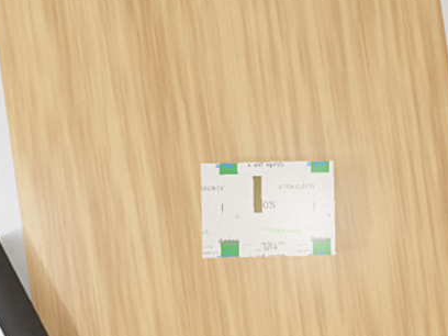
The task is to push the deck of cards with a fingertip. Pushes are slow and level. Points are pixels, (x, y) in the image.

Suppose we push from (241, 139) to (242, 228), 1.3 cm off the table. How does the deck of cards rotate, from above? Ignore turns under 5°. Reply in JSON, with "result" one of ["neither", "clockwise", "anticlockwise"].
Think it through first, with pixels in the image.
In the image, it goes mostly down.
The center of mass is at (269, 209).
The push's line passes left of the center of mass.
Pushing down, left of the center of mass, turns it counterclockwise.
Answer: {"result": "anticlockwise"}
